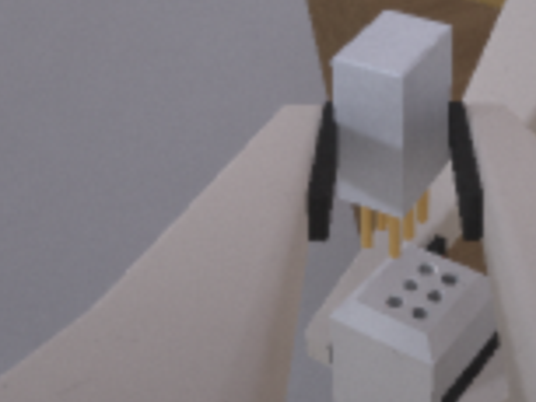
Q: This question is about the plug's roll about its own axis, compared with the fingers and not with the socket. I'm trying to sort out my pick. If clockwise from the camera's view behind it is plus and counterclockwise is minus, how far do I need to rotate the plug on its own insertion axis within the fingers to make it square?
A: -28°
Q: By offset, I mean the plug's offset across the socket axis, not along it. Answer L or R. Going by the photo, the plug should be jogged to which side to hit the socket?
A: R
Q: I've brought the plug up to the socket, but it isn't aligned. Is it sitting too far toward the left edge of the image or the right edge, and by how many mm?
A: The left edge, 3 mm
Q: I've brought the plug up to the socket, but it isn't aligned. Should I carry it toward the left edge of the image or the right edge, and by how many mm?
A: The right edge, 3 mm
